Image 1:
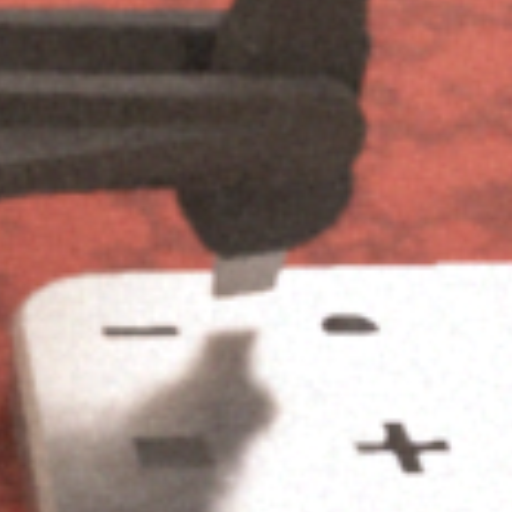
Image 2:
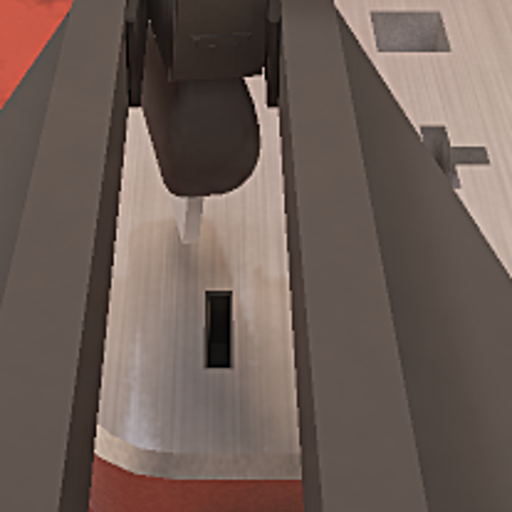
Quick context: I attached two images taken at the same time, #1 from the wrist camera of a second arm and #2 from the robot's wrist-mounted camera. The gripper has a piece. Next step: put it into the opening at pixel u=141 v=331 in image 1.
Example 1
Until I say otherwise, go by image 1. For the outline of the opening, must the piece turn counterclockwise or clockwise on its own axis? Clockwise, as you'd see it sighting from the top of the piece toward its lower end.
clockwise
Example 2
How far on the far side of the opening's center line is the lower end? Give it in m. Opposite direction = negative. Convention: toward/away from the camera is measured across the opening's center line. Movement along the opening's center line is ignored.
0.006
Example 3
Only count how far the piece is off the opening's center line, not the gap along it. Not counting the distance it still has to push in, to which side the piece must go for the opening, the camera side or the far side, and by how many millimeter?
To the camera side, 6 mm.
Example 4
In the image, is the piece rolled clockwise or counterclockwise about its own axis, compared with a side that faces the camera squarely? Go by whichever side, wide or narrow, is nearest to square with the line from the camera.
counterclockwise
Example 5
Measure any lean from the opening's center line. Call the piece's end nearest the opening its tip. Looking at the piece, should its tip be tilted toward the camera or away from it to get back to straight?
toward
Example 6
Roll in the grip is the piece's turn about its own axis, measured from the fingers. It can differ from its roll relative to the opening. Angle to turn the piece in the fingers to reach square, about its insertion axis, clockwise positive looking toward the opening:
+13°
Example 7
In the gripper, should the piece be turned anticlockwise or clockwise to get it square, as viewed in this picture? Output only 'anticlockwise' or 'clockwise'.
clockwise
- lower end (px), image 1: (242, 293)
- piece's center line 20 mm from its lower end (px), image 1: (274, 135)
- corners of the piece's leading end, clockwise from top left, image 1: (209, 294), (270, 285), (275, 293), (214, 302)
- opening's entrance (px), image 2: (218, 328)
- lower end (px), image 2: (182, 216)
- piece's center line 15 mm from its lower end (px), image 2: (194, 92)
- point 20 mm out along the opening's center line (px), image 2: (218, 157)
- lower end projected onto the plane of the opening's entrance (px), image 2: (182, 234)
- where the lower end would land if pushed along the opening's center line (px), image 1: (239, 313)
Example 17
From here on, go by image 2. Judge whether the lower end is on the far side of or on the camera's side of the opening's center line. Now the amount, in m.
0.012 m to the far side
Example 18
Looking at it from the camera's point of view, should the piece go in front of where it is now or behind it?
front
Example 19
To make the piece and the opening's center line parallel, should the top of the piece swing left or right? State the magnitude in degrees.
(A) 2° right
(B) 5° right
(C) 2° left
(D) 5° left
D
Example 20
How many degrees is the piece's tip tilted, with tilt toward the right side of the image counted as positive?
-5°
